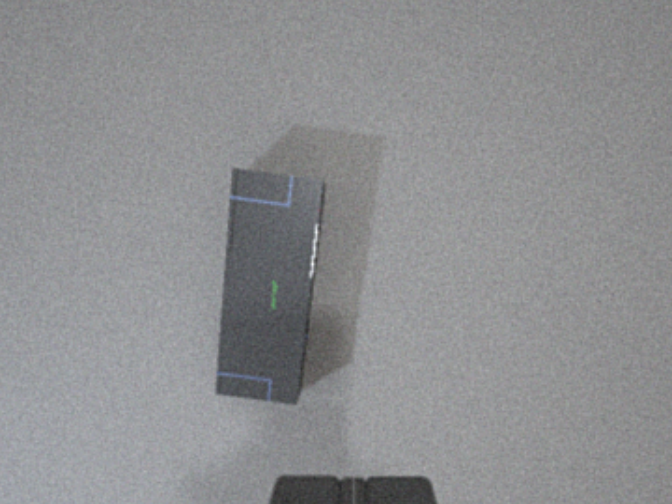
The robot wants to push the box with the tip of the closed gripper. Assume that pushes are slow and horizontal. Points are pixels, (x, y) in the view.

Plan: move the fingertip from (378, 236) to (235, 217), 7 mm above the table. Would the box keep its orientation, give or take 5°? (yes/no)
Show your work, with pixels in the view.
In the view, it goes mostly left.
The center of mass is at (270, 290).
The push's line passes above the center of mass.
Pushing left, above the center of mass, turns it counterclockwise.
Answer: no
